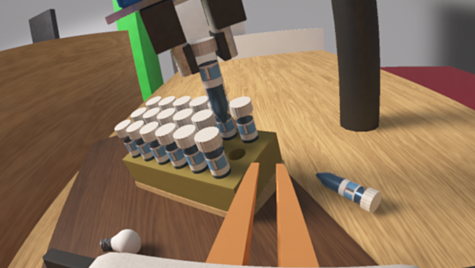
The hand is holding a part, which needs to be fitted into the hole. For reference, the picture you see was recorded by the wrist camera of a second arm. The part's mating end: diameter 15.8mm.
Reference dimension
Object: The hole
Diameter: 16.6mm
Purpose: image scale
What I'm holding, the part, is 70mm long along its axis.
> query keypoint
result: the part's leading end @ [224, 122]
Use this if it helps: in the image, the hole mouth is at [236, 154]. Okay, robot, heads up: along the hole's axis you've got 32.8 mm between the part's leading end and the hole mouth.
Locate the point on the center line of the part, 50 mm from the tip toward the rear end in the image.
[208, 65]
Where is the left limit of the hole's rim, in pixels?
[228, 157]
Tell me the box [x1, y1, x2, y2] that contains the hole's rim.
[227, 148, 245, 160]
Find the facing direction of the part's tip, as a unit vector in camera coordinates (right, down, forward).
[0.19, 0.80, 0.58]
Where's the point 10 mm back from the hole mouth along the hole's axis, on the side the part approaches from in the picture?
[233, 145]
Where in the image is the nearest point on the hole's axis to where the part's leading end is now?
[226, 123]
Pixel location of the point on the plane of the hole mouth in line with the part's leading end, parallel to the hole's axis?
[235, 153]
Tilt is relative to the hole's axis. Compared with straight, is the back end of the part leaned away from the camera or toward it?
Away from the camera
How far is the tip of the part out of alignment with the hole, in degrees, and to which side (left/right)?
2 degrees, left
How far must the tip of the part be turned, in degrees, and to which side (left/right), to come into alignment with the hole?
2 degrees, right
